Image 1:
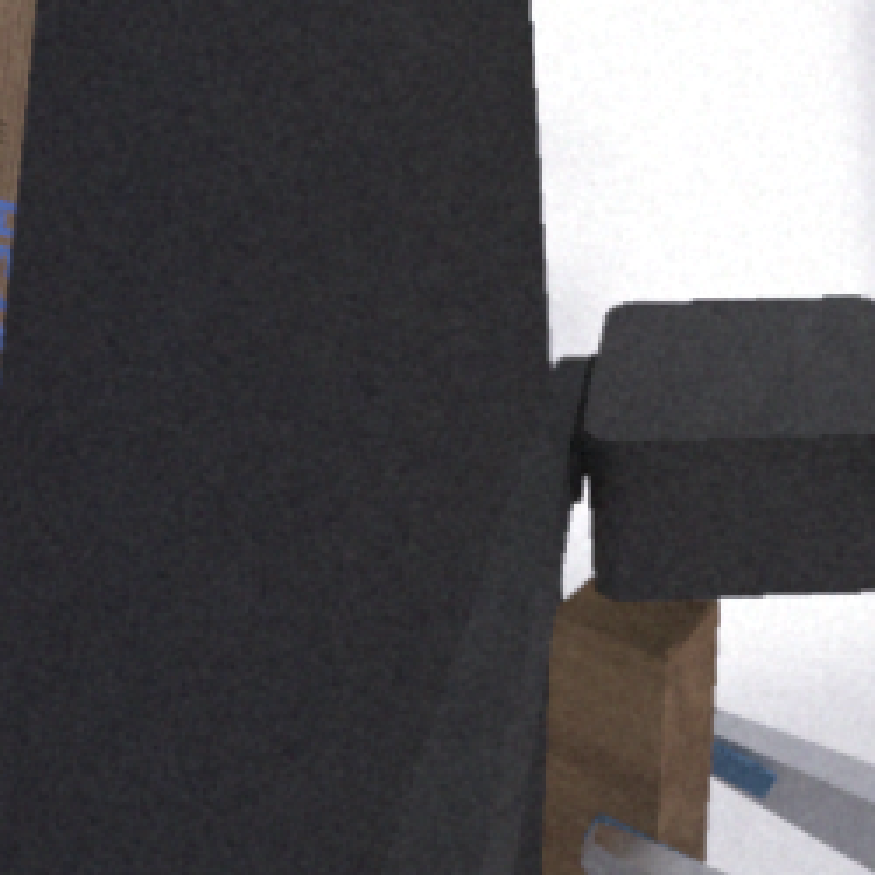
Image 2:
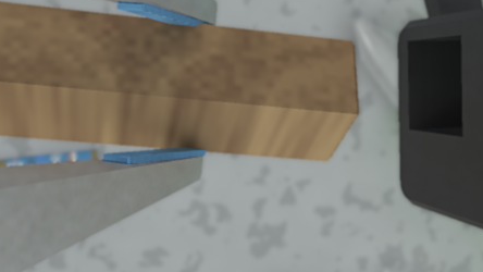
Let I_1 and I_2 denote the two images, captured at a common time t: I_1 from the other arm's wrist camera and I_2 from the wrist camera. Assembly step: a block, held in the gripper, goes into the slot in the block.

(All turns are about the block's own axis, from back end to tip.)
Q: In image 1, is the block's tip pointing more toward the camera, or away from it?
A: toward
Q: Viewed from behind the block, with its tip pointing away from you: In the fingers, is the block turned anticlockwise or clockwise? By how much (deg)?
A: anticlockwise, 30°
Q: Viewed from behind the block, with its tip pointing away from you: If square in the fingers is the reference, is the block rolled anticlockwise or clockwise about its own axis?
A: anticlockwise
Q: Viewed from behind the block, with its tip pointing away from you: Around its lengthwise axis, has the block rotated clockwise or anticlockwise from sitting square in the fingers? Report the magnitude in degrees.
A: anticlockwise, 30°
